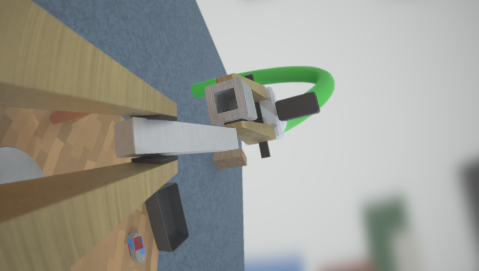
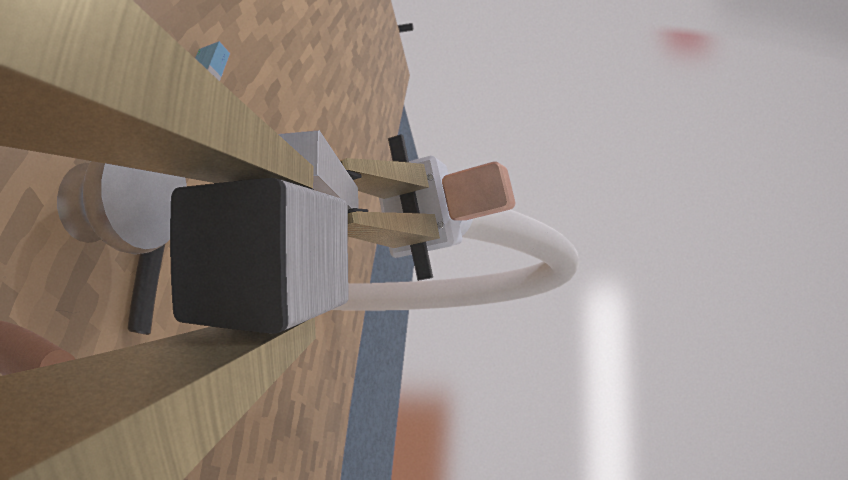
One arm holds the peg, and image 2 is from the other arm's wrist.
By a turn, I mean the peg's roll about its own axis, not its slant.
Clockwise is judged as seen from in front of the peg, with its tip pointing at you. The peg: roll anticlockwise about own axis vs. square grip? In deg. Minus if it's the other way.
-10

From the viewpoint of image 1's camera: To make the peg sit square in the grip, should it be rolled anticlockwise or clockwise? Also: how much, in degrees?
Clockwise, 10 deg
